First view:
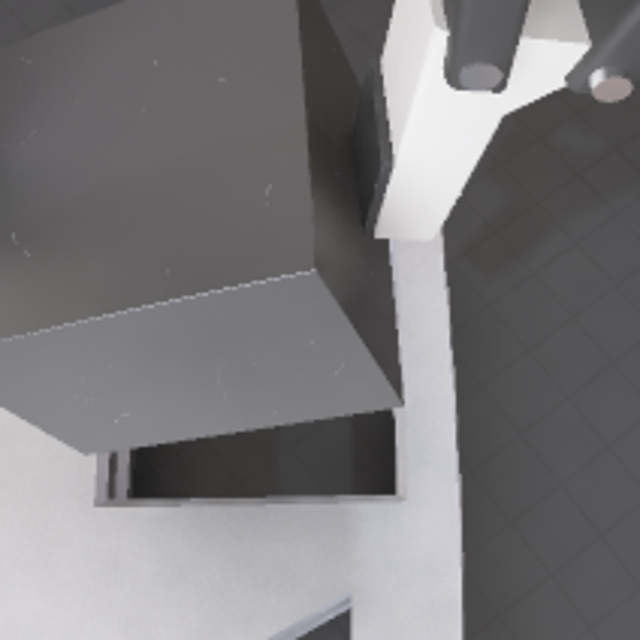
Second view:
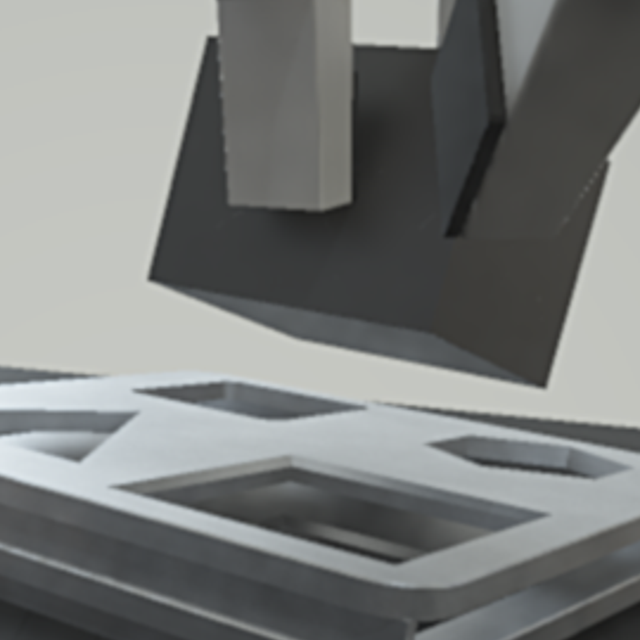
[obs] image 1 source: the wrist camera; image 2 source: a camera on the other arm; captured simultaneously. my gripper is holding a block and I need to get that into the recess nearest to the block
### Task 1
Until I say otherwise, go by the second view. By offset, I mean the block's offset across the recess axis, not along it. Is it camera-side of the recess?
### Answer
Yes.

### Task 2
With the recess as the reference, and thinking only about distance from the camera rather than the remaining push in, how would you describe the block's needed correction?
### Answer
Further from the camera

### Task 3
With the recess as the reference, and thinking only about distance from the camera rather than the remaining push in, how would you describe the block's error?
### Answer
Closer to the camera than the target

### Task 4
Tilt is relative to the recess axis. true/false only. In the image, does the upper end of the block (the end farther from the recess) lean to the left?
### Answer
false

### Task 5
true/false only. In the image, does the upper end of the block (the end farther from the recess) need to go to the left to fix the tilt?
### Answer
true

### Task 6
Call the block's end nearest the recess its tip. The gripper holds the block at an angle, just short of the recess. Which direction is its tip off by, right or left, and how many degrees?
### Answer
Left, 7.8 degrees

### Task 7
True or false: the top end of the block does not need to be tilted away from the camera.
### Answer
True

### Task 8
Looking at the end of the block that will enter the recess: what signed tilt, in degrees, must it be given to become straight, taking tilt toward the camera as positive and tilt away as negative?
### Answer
-10.6°

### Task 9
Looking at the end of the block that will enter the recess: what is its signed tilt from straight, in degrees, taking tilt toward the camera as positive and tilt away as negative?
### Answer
10.6°
